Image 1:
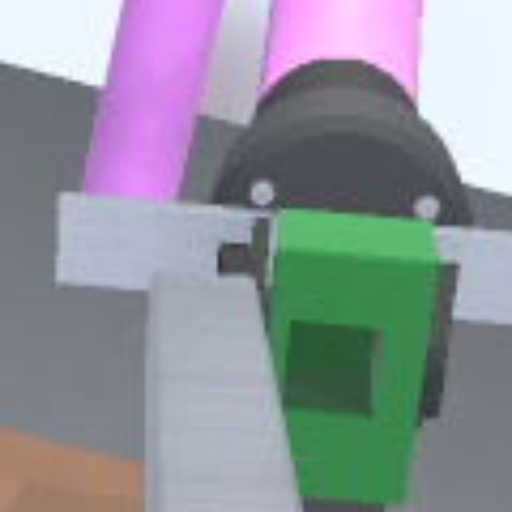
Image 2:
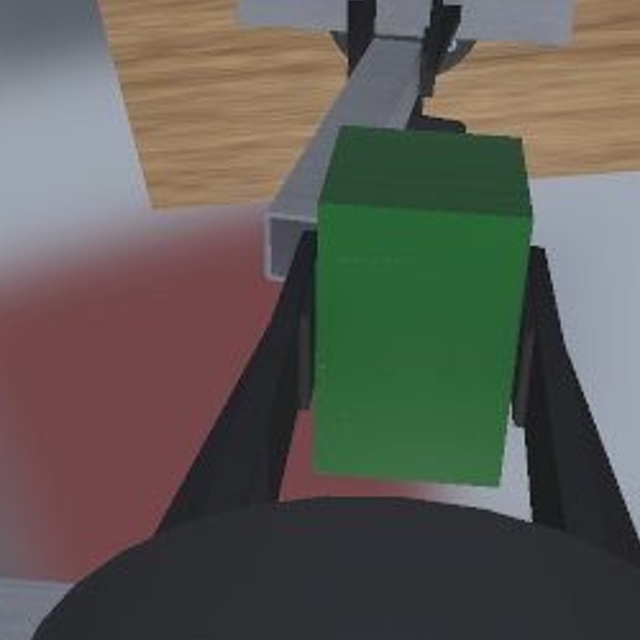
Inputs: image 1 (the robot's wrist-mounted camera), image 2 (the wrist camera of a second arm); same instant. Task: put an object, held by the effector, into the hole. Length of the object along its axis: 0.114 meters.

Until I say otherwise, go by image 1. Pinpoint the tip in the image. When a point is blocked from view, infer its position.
(199, 324)
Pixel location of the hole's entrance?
(332, 369)
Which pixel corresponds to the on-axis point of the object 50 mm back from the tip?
(212, 457)
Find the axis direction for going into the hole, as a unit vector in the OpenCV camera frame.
[0.08, -0.45, 0.89]
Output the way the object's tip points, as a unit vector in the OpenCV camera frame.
[-0.02, -0.46, 0.89]
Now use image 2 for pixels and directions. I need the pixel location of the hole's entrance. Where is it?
(409, 267)
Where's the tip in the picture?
(302, 250)
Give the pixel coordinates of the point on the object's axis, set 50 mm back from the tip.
(354, 148)
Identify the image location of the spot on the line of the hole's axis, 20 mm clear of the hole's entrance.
(414, 209)
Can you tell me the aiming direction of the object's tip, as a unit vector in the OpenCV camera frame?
[-0.16, 0.44, -0.88]
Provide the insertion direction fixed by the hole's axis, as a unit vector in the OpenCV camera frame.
[-0.06, 0.44, -0.89]
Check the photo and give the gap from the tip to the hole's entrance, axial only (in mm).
28.7 mm
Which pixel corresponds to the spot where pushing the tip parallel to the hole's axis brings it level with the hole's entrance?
(277, 335)
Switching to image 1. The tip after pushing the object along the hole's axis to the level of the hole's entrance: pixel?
(212, 270)
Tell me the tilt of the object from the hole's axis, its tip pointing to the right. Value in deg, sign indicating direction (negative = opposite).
-6
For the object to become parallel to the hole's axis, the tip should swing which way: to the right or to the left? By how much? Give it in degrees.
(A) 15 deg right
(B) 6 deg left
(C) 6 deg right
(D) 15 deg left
C
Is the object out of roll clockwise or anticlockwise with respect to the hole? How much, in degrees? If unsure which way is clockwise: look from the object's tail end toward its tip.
0 deg
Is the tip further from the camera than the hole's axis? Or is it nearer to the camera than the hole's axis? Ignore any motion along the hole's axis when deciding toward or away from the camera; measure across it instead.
nearer
